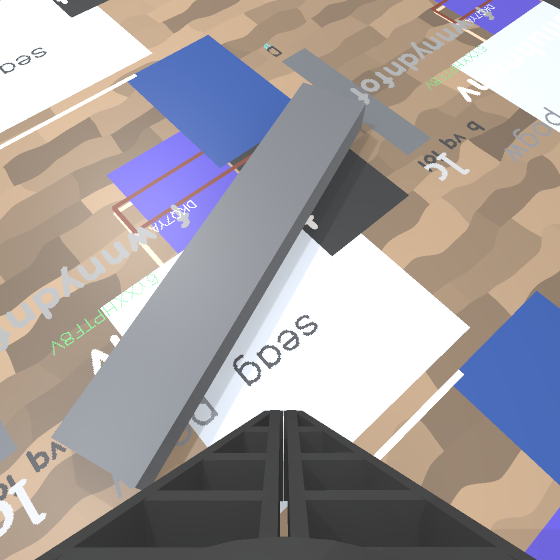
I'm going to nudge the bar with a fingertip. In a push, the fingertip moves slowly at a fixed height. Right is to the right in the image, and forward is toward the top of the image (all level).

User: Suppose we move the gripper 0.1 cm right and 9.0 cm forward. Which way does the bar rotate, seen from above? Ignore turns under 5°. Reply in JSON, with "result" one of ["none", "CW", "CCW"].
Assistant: {"result": "CCW"}
